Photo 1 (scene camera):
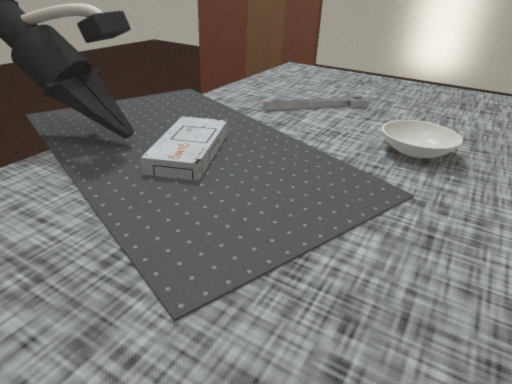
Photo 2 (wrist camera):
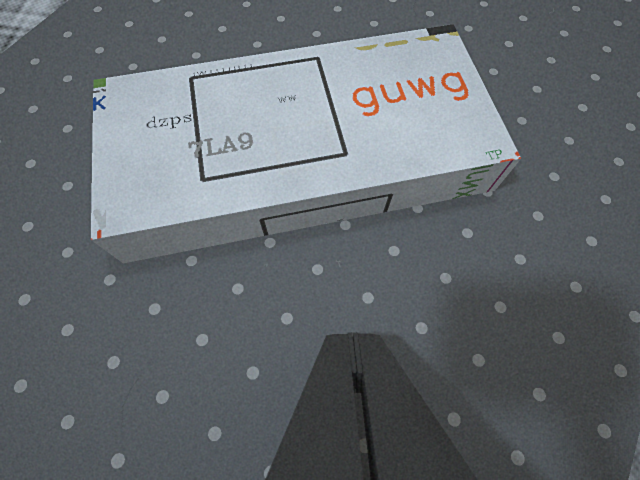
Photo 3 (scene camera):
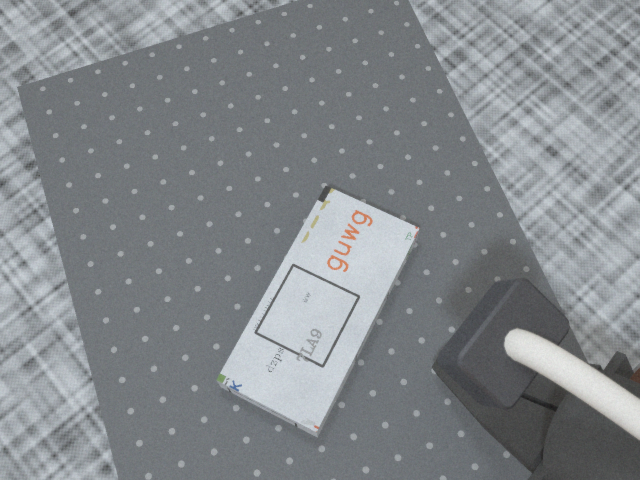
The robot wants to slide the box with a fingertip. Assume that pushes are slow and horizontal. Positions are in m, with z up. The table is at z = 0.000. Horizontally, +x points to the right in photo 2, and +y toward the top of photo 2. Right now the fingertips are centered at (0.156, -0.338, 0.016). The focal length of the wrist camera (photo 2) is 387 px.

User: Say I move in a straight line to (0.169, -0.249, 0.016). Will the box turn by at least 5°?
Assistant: Yes.

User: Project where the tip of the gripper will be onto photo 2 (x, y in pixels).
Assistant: (375, 107)

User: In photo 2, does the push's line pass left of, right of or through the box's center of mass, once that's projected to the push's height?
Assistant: Right of it
